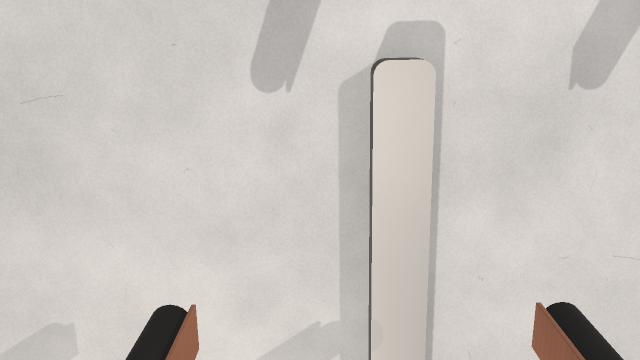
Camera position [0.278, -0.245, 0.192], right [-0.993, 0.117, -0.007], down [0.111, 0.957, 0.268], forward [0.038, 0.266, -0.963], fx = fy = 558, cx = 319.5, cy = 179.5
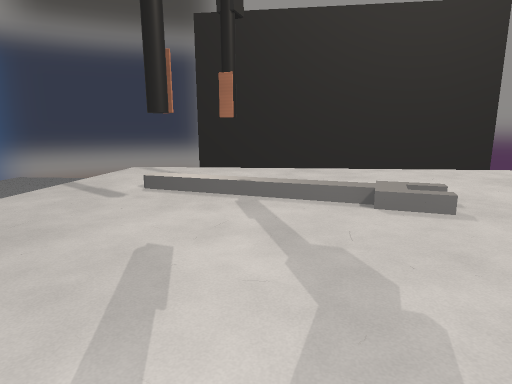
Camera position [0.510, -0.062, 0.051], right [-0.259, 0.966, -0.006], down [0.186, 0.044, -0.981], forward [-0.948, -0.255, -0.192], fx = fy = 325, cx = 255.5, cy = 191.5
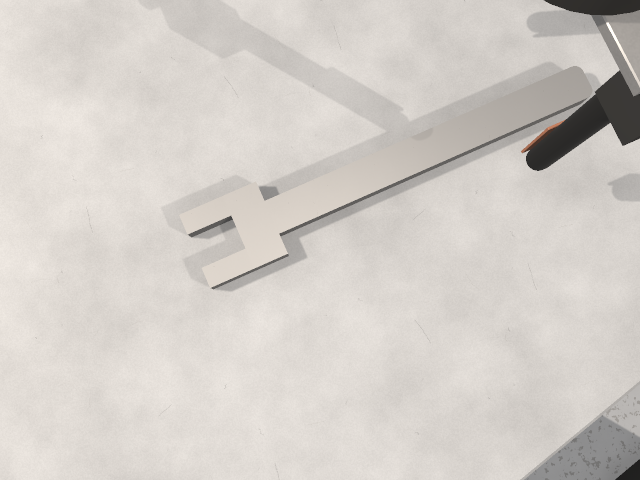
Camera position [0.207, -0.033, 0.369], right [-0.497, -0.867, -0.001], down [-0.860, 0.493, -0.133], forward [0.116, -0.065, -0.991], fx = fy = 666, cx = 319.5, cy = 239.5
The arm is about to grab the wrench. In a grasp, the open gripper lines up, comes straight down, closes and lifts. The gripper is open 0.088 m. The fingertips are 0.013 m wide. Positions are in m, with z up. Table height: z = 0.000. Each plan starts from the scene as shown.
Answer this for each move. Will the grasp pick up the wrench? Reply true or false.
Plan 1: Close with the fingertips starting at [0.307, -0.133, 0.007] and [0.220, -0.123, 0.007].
true
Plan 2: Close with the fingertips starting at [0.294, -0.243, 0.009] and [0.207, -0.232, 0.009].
false
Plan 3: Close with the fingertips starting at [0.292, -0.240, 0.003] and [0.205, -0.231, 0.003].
false
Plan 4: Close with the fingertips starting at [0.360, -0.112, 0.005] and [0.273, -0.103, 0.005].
false
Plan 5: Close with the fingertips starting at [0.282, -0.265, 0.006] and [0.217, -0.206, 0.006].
false
